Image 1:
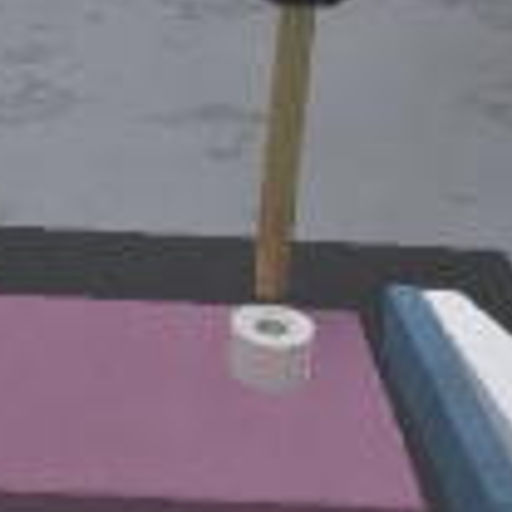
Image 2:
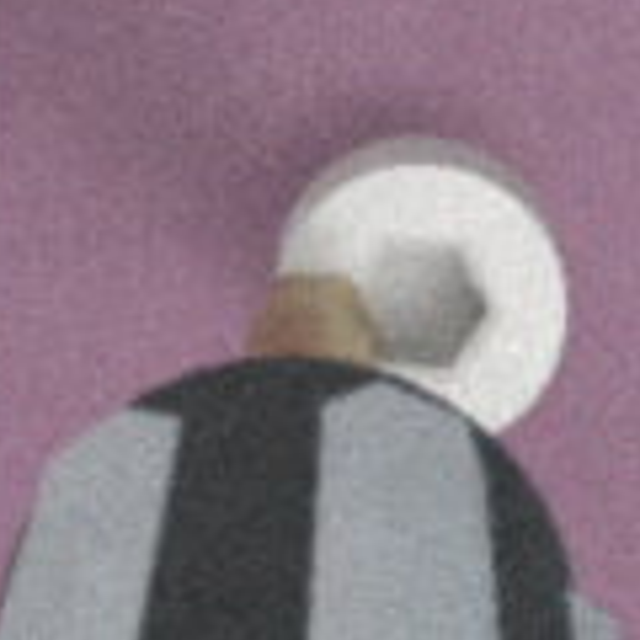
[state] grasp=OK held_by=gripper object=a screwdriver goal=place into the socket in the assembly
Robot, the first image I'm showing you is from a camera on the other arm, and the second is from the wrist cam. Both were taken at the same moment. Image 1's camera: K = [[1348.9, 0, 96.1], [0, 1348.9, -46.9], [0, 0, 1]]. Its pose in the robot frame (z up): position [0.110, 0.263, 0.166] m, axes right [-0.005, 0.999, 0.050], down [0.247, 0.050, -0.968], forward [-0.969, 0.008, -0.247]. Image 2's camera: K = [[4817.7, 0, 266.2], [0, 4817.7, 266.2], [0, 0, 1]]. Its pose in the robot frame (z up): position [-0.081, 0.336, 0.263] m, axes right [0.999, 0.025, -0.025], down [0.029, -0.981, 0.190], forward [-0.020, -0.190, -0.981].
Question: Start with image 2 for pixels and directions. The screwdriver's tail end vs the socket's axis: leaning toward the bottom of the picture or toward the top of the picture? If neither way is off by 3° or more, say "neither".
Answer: neither

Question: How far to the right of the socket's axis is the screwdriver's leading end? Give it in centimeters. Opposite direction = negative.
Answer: -0.4

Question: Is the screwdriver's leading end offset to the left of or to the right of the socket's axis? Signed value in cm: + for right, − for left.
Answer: -0.4

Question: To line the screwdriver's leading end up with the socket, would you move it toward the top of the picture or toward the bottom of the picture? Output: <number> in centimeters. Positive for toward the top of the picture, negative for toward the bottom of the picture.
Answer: 0.0

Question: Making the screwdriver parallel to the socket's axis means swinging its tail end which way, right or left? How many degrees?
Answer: 0°
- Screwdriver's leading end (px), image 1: (269, 291)
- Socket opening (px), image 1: (272, 324)
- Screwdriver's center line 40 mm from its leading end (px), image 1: (293, 50)
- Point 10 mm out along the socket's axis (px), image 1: (277, 265)
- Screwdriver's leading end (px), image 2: (314, 326)
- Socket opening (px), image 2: (419, 309)
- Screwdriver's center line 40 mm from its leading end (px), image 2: (296, 553)
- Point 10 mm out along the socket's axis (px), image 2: (420, 358)
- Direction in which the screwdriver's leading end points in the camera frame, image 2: [0.02, -0.18, 0.98]
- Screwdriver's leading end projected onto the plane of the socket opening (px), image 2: (315, 311)
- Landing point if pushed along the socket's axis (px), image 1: (267, 310)

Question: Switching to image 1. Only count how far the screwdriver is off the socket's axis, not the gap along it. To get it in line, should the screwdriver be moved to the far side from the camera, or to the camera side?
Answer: To the camera side, 4 mm.

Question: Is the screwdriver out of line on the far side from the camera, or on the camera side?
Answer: On the far side from the camera, 4 mm.

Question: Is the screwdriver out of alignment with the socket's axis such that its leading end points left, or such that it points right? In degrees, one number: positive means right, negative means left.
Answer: 0

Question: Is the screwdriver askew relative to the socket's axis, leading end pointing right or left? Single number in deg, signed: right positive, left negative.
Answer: 0
